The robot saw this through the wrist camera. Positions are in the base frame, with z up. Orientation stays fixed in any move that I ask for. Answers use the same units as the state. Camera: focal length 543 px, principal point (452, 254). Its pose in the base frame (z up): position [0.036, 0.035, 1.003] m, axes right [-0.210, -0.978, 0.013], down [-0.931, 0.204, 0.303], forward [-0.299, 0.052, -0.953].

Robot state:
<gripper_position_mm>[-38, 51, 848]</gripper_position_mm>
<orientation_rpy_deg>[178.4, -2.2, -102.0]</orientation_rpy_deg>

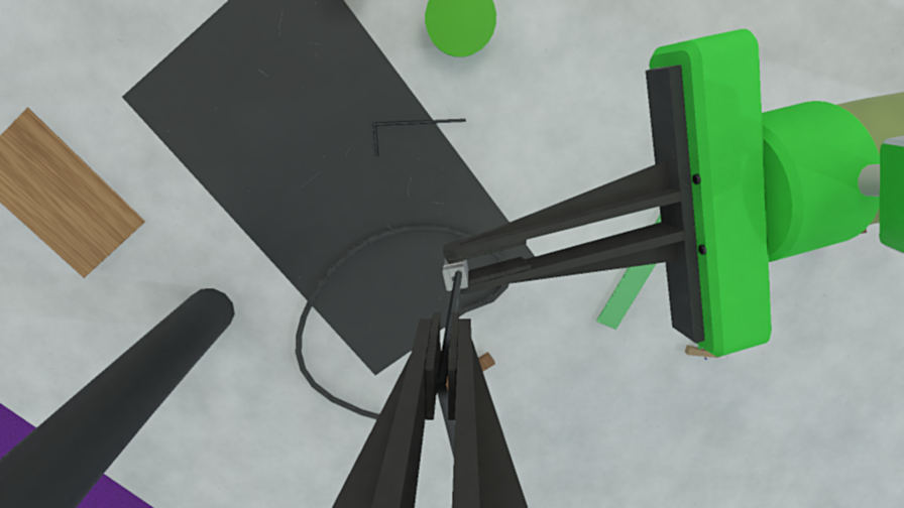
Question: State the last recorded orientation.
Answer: [178.4, -2.2, -102.0]

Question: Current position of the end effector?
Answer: [-38, 51, 848]
